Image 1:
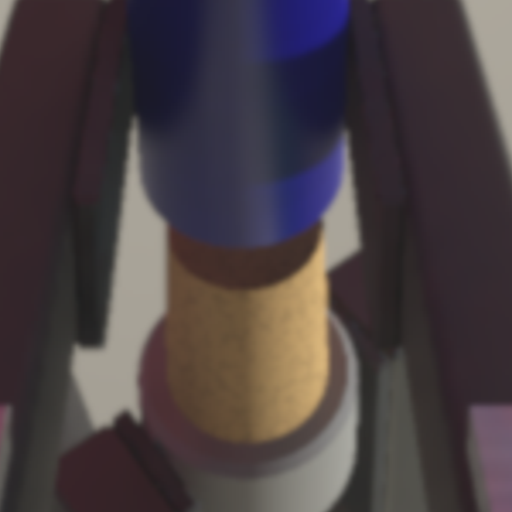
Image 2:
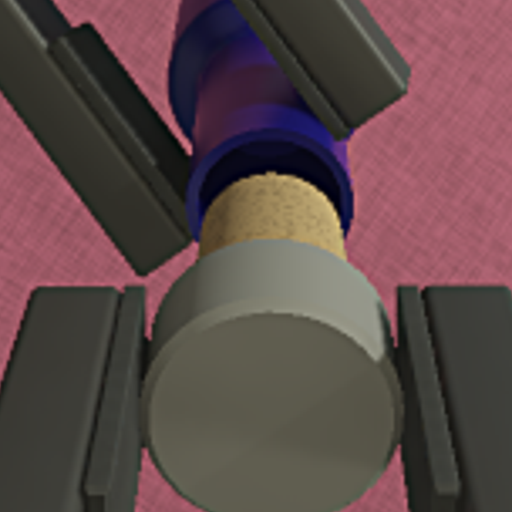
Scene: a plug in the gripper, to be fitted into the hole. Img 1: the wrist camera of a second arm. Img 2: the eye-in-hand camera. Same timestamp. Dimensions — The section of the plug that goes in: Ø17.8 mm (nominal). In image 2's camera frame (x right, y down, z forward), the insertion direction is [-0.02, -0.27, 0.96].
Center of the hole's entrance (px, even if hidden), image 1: (241, 161)
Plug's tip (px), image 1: (244, 222)
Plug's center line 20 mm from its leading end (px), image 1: (246, 347)
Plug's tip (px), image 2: (271, 238)
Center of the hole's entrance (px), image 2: (270, 206)
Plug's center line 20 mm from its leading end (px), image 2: (271, 327)
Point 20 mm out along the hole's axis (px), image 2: (271, 286)
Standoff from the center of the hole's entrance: 8.9 mm
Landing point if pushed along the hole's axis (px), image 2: (270, 205)
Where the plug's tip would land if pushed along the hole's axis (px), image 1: (242, 162)
